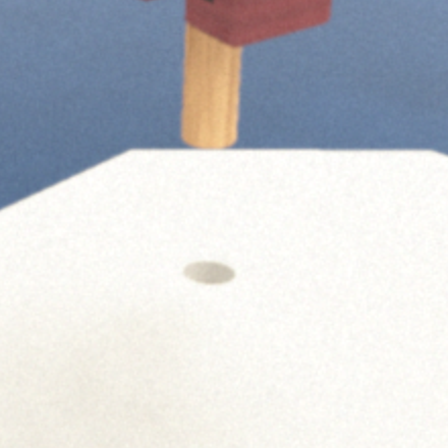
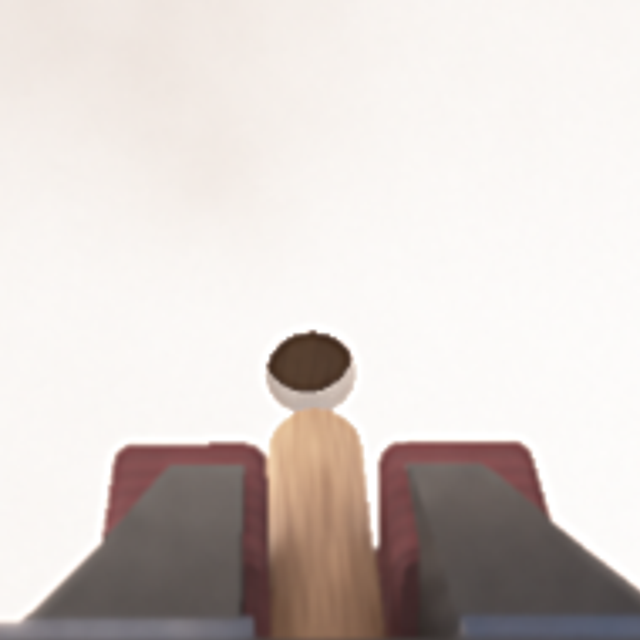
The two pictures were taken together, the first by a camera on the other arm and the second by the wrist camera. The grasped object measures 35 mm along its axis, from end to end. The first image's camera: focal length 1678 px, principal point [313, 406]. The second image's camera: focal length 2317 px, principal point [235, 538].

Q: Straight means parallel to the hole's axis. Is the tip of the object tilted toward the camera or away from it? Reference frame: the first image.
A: away

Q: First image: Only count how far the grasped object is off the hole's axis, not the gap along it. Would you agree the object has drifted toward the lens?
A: Yes

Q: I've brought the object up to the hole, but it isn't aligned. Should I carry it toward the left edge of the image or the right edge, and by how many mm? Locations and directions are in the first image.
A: The right edge, 1.3 mm

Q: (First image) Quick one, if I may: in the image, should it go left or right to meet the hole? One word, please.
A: right
